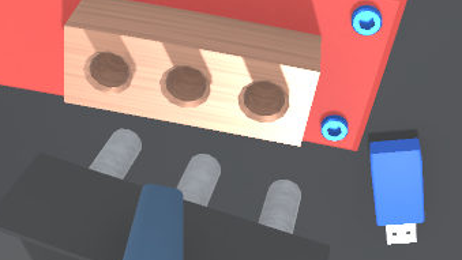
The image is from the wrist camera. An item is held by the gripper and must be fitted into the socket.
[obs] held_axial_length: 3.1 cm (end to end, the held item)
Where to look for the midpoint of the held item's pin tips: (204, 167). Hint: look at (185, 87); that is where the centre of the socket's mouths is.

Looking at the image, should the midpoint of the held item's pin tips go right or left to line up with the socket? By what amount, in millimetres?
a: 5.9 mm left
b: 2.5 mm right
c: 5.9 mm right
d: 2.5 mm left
a
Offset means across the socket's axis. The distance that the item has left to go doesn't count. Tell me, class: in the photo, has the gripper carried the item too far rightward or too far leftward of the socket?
It has carried it too far rightward.
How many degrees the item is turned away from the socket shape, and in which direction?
4° clockwise
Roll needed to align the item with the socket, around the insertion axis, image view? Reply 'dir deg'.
ccw 4
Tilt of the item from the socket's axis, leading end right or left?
Right
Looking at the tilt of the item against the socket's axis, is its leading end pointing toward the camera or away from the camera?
Away
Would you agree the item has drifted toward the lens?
No
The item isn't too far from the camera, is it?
Yes, it is.
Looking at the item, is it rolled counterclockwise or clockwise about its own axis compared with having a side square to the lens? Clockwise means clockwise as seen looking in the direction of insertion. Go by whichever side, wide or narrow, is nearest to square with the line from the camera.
Counterclockwise
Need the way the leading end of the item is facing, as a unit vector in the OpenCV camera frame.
[0.18, -0.55, 0.82]
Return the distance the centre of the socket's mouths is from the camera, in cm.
10.3 cm
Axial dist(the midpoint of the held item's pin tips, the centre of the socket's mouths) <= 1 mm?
No
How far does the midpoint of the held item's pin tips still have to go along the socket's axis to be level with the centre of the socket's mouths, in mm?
10.6 mm
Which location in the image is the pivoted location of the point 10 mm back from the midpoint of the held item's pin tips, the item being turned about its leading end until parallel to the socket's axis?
(193, 216)
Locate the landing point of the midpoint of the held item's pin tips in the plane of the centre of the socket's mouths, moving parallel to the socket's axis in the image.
(215, 123)
